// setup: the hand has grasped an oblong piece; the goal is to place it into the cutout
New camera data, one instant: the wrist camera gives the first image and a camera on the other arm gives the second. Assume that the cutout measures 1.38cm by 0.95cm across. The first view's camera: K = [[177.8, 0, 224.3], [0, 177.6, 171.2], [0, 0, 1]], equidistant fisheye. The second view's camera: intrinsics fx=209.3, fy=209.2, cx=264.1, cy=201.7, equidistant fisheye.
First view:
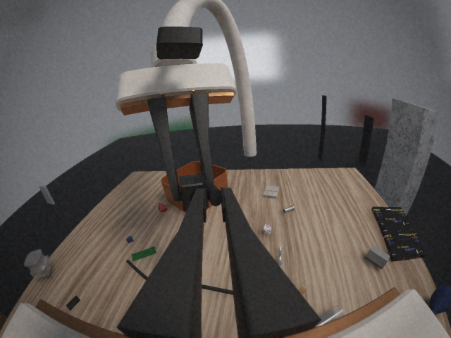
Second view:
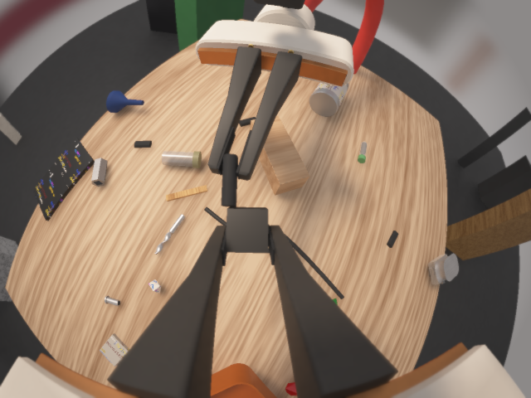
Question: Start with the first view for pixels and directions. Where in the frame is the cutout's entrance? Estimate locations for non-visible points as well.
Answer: (196, 199)
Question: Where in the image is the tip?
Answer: (207, 187)
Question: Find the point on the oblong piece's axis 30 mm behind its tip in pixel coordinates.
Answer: (215, 197)
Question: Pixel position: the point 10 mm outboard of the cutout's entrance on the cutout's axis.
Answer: (198, 204)
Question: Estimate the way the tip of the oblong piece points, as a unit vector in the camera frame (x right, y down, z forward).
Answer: [-0.29, -0.17, 0.94]
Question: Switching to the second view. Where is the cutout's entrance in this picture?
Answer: (247, 211)
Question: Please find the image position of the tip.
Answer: (228, 206)
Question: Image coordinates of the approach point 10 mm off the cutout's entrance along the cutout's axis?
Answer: (248, 196)
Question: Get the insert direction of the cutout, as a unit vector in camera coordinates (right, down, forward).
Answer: [-0.01, 0.97, -0.23]
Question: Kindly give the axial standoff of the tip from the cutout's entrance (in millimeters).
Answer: 0.9 mm
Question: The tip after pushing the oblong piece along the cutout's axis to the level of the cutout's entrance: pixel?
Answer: (228, 207)
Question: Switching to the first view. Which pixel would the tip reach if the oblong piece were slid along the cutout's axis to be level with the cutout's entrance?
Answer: (207, 186)
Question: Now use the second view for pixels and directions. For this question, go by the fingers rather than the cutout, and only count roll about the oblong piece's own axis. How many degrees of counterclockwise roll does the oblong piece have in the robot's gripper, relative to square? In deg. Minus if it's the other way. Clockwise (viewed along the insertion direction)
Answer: 2
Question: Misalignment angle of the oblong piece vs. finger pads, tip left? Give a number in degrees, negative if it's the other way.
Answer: -13
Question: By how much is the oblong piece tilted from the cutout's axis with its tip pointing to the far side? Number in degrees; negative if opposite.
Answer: 7
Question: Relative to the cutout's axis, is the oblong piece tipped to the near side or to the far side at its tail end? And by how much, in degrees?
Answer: Near side, 7°
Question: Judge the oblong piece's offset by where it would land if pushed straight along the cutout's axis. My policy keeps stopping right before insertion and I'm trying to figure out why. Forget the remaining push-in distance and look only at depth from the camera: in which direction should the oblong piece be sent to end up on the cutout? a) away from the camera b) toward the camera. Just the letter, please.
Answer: a
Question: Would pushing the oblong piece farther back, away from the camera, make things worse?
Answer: No
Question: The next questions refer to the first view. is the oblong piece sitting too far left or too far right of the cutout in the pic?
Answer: too far right
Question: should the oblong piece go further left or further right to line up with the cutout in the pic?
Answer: further left
